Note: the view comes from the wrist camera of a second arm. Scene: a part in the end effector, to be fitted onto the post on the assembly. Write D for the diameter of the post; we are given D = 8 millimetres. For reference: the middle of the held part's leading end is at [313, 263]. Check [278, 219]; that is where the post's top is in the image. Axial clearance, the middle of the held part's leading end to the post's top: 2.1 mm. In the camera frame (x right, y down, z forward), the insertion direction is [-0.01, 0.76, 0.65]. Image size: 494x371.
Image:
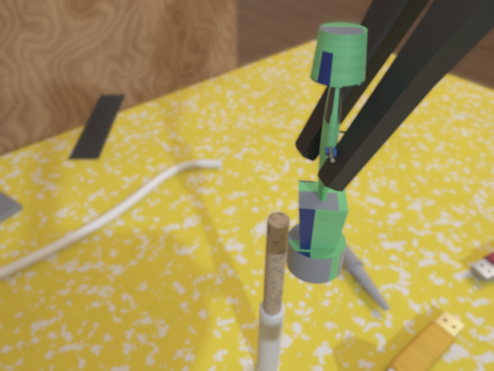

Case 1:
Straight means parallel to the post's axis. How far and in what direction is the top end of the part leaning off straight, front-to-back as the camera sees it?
5° away from the camera
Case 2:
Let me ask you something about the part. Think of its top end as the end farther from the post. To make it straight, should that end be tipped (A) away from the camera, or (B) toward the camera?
B
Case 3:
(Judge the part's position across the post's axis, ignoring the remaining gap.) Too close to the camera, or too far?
Too close.
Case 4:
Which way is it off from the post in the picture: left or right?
Right
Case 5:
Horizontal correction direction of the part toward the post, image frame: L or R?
L
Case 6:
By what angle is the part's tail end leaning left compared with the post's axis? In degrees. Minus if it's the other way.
1
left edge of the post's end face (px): [267, 218]
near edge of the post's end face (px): [277, 227]
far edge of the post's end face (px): [279, 212]
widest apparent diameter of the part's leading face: 56 px
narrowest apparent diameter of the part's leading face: 39 px
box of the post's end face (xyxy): [267, 211, 289, 228]
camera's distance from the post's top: 14.9 cm
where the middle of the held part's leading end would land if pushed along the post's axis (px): [312, 267]
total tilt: 6°
